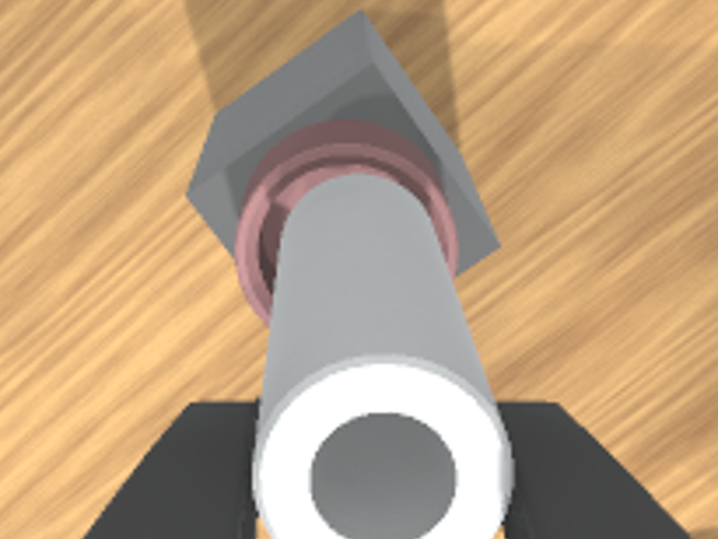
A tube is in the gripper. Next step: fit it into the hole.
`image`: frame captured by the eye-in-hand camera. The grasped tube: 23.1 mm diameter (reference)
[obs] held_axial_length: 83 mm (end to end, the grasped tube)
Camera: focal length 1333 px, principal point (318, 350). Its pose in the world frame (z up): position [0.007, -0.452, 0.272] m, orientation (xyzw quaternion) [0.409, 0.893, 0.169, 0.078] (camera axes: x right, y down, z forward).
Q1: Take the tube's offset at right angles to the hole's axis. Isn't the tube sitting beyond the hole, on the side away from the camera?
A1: No
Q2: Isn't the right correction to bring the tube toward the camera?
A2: No
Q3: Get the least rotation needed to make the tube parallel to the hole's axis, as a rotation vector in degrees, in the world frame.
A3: [-2, 2, 0]
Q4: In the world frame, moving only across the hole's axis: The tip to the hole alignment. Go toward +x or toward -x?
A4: +x
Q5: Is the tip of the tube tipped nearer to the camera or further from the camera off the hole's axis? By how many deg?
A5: 3 degrees further
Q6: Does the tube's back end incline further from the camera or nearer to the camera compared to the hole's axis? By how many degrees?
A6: 3 degrees nearer
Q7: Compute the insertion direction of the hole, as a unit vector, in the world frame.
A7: [0.00, 0.00, -1.00]
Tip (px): (358, 251)
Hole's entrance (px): (346, 254)
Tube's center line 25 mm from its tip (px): (363, 298)
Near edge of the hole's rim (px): (339, 167)
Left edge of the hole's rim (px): (257, 261)
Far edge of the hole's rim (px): (352, 337)
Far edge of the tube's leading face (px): (363, 326)
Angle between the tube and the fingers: 6 degrees
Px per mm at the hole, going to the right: 6.7
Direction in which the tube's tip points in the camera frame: [0.00, -0.31, 0.95]
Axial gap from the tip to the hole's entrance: 1.7 mm
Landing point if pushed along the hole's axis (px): (358, 248)
